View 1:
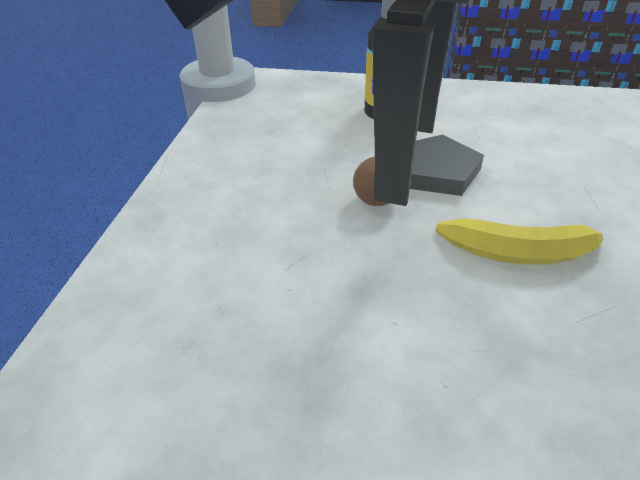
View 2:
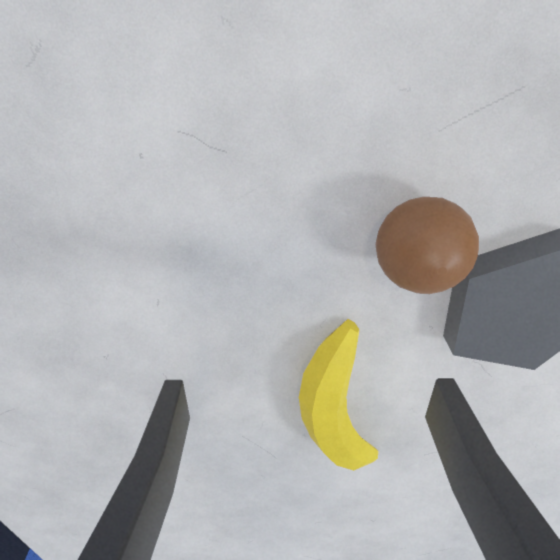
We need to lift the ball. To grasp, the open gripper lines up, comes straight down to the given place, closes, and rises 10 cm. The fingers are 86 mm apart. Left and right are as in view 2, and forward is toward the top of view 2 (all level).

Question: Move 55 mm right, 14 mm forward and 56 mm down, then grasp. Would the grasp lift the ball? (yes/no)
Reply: yes
